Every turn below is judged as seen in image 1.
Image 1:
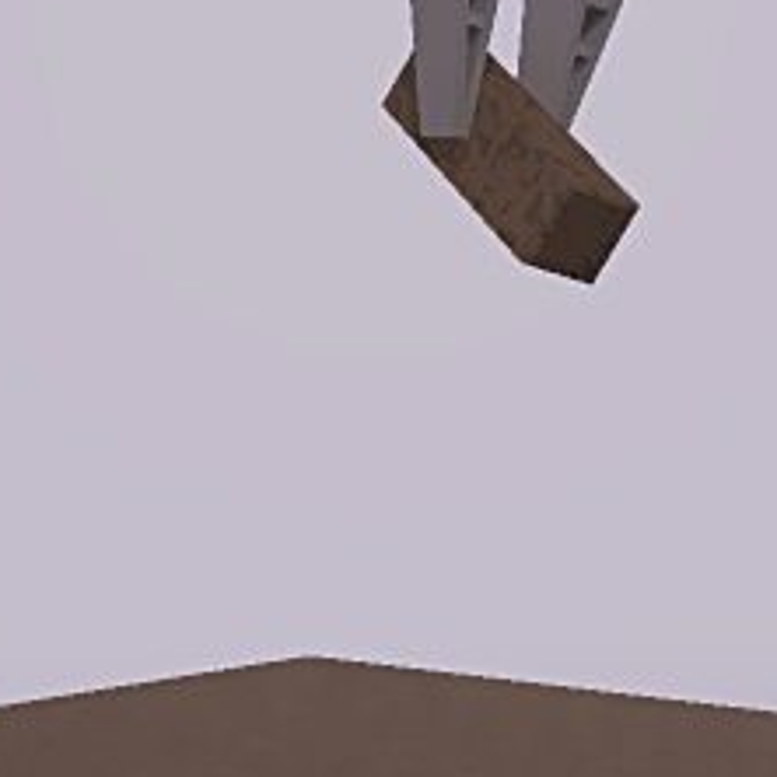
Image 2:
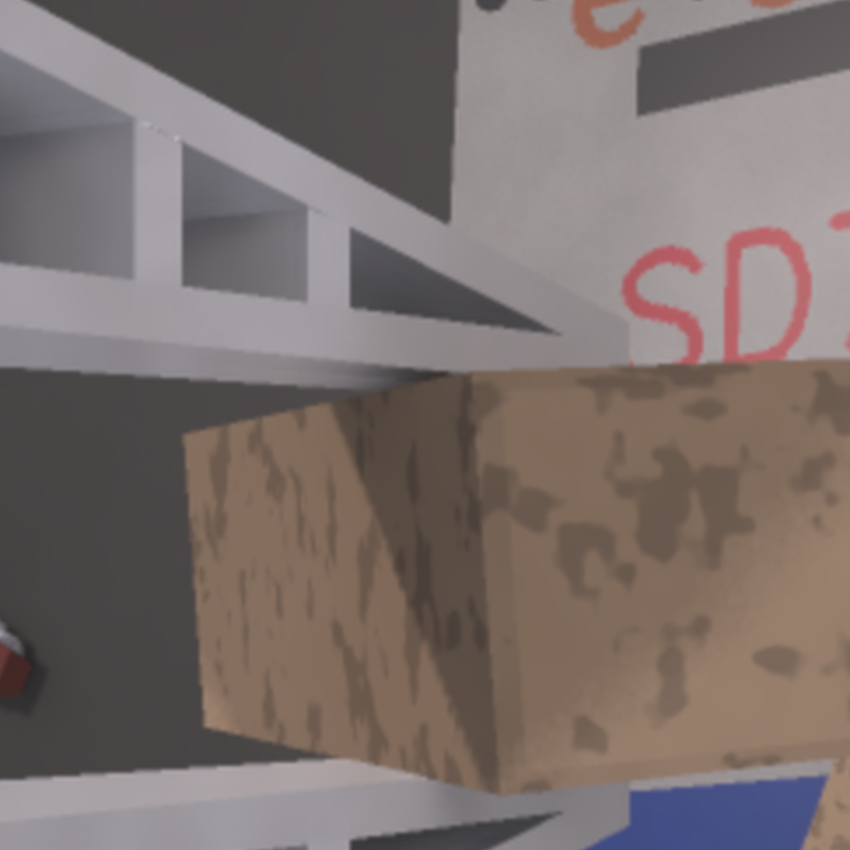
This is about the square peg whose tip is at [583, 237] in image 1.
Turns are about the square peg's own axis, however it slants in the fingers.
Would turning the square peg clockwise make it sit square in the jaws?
No
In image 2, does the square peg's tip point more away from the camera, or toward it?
Away
